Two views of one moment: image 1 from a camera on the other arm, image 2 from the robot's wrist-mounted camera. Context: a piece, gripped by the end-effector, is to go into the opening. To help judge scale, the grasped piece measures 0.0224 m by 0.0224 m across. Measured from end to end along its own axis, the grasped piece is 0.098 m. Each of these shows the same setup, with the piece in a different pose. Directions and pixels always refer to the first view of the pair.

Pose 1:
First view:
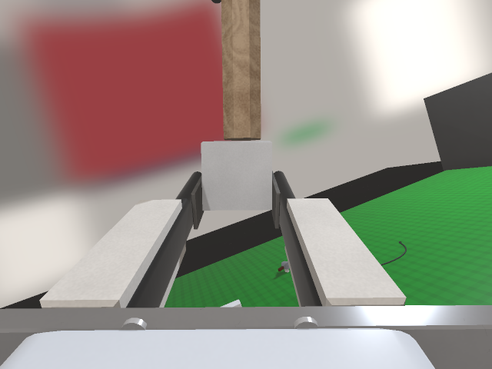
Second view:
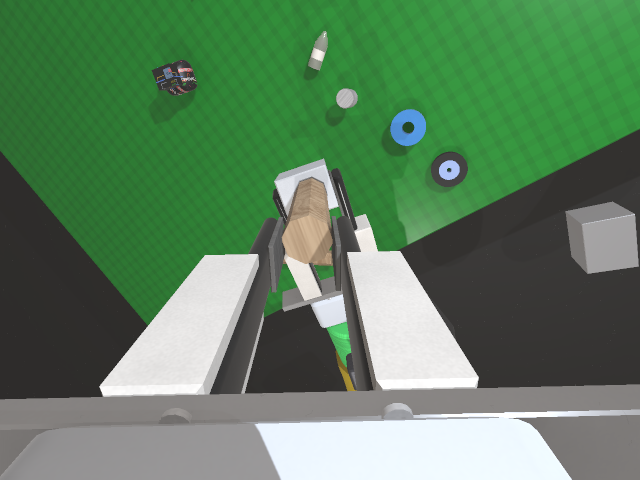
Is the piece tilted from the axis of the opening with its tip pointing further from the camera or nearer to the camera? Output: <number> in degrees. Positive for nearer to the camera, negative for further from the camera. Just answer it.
0
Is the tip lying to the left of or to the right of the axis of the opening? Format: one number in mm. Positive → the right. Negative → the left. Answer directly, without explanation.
0.0
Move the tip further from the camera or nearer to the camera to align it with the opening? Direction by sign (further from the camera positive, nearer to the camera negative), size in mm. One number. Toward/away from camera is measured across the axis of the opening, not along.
0.0
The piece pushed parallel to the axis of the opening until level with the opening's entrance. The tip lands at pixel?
(242, 142)

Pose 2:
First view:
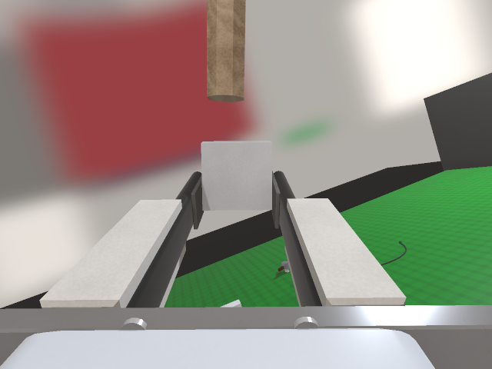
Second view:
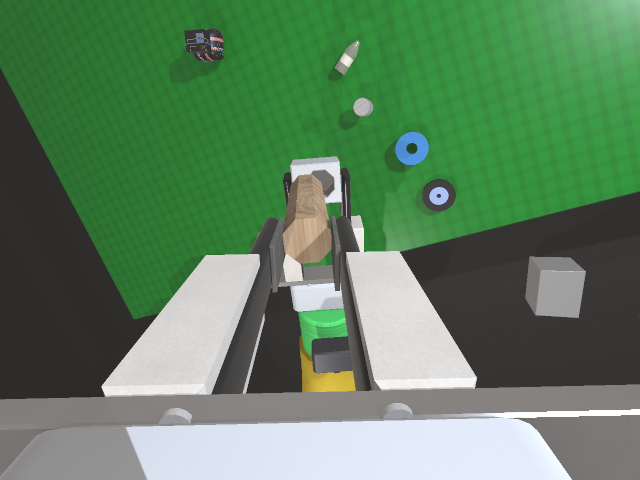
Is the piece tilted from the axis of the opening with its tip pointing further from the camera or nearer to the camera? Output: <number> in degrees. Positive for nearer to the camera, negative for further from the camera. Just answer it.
-3
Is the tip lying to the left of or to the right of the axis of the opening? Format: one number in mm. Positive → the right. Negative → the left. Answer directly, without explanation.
-9.9
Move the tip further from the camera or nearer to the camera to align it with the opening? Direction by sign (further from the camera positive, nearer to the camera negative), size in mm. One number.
-2.7
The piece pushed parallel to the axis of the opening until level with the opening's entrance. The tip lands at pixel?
(226, 143)

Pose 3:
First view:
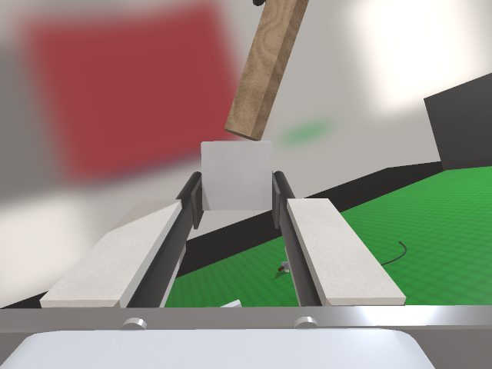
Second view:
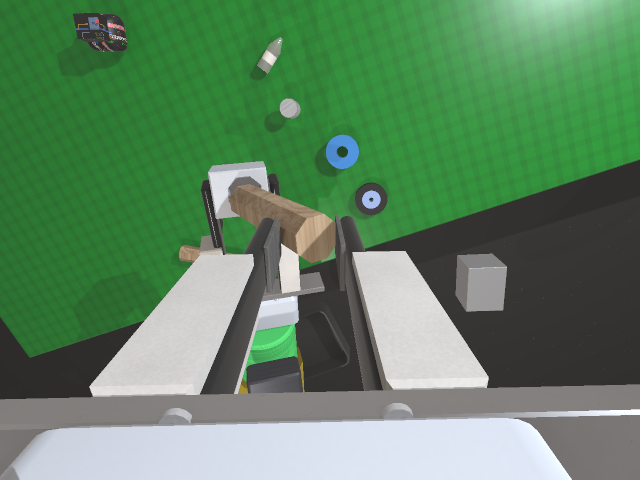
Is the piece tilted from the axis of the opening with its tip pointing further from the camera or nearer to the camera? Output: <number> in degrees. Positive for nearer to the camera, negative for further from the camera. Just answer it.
-1
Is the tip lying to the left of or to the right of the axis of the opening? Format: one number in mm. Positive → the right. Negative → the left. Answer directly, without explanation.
-0.1
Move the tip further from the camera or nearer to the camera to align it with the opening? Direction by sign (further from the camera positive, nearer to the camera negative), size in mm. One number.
4.3
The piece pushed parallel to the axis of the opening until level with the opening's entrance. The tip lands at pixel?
(242, 142)
